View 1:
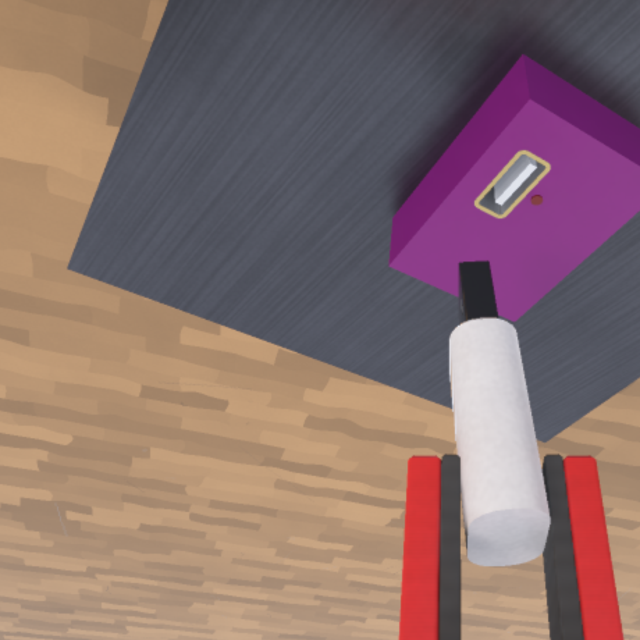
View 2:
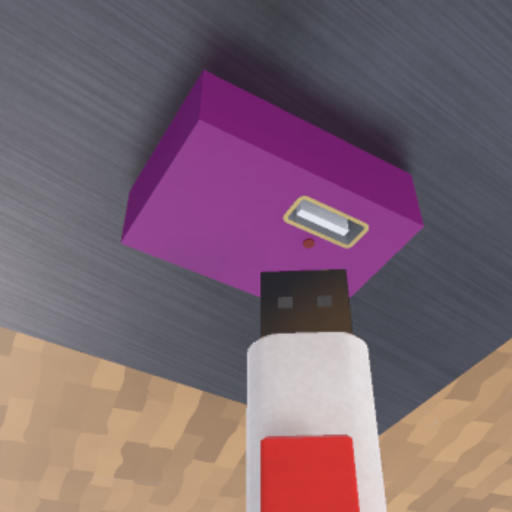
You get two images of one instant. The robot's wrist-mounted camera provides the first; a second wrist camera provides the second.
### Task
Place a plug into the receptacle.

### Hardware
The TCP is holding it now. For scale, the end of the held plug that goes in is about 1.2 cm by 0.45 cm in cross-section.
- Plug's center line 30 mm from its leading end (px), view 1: (498,471)
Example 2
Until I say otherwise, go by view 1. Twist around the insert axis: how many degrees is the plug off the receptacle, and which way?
34°, counterclockwise
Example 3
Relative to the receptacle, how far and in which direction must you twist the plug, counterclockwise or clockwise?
Twist it 34° clockwise.
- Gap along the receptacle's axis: 18.5 mm
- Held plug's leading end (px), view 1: (473,288)
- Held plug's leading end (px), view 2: (303,279)
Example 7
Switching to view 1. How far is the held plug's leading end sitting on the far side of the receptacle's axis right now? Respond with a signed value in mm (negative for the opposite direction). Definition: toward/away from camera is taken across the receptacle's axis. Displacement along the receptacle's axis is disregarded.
4.1
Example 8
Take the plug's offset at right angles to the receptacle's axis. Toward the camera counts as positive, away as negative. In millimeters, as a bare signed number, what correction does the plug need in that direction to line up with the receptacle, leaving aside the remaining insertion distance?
4.1
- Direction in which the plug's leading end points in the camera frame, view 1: [-0.08, -0.72, 0.69]
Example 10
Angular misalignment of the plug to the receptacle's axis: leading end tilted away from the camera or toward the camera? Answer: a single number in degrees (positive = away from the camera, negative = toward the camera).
-1
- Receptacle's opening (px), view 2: (326,222)
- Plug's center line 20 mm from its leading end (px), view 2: (310,405)
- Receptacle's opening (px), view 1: (511,185)
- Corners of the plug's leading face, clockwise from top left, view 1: (458,260), (489,259), (486,312), (458,314)
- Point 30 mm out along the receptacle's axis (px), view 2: (342,372)
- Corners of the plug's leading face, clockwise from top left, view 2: (260,270), (346,267), (345,287), (261,290)
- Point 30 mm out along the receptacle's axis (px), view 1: (525,326)
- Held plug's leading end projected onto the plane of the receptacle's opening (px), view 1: (470,207)
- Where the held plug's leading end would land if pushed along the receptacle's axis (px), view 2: (297,193)
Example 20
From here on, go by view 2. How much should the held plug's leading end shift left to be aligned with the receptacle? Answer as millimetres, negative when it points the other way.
-4.3
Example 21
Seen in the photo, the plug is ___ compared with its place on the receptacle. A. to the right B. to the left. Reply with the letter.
B
